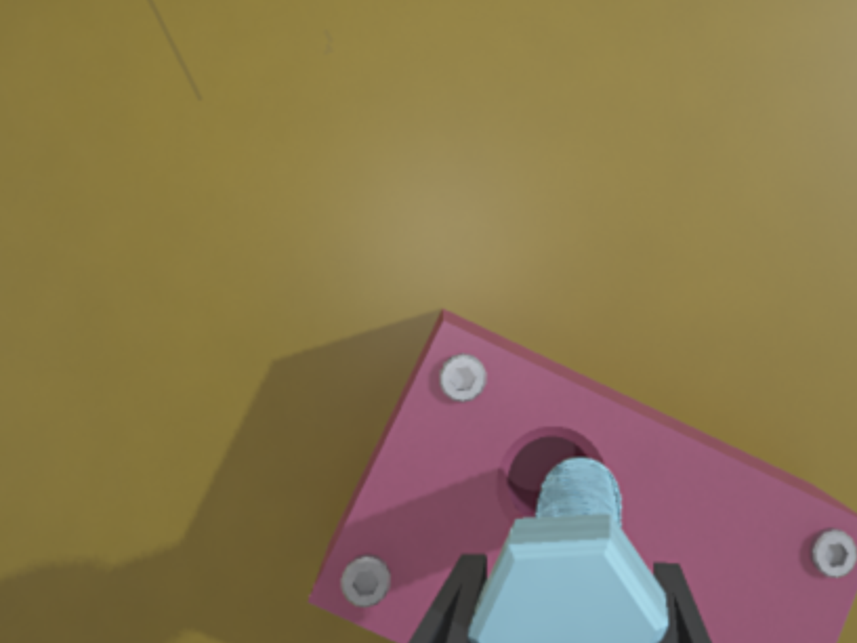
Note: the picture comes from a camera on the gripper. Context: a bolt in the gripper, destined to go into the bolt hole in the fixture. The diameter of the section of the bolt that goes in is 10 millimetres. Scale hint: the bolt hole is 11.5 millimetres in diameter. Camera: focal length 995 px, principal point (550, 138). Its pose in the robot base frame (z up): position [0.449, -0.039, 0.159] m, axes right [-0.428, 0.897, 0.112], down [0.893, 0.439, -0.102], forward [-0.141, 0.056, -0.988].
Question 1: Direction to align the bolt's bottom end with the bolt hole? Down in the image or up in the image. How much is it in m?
0.000 m

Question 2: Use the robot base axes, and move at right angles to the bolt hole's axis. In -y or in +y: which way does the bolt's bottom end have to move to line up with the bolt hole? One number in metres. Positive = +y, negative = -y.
-0.002

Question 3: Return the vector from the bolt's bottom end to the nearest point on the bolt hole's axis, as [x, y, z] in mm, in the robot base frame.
[1.4, -2.3, 0.0]

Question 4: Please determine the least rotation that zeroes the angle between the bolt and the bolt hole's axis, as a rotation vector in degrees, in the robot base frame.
[-7, -9, 0]

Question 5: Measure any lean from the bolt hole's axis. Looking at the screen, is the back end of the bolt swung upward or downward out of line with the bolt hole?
downward

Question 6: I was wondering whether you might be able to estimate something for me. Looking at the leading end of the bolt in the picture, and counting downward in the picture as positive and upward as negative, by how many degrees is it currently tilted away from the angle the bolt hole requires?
-5°

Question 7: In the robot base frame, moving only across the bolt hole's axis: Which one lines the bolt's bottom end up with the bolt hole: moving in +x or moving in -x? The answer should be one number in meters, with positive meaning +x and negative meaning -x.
0.001

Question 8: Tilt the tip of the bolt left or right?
Left

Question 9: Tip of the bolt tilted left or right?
Right

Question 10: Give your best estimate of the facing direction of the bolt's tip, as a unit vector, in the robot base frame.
[-0.15, 0.12, -0.98]

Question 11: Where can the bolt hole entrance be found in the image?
(552, 483)

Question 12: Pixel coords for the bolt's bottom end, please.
(580, 496)

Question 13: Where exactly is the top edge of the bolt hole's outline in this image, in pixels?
(552, 438)

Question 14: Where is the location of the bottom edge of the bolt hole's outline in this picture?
(552, 528)

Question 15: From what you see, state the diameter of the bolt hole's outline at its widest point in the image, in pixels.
90

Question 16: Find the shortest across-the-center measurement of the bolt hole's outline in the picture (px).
86

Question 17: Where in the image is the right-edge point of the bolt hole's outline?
(595, 482)

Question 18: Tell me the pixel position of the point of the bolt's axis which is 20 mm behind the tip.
(573, 561)

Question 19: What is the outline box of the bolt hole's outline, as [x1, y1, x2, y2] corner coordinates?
[508, 438, 595, 528]

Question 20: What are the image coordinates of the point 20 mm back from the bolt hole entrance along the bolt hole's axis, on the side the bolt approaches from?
(572, 526)

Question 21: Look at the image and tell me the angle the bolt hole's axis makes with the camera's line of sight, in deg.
15

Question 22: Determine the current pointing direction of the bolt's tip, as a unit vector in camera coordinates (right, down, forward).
[0.07, 0.02, 1.00]

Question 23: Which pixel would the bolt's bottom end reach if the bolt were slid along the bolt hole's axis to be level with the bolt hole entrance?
(572, 480)

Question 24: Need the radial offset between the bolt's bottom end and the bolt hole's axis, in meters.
0.003
